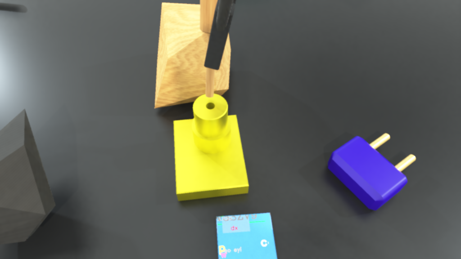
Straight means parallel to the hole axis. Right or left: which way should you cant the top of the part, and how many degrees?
Left, 5.0 degrees
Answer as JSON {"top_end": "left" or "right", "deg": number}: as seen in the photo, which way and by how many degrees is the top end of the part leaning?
{"top_end": "right", "deg": 5.0}
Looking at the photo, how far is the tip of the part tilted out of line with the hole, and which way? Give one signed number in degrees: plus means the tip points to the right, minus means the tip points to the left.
-5.0°
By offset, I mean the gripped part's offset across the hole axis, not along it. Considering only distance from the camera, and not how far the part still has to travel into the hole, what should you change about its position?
Move it closer to the camera
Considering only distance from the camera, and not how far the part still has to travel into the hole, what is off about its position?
It is too far from the camera
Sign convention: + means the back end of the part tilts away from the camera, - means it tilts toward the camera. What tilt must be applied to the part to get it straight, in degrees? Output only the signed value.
-19.5
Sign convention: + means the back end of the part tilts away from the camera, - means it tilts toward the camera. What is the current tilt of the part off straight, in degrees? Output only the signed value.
+19.5
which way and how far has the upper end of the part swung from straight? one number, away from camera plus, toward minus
+19.5°
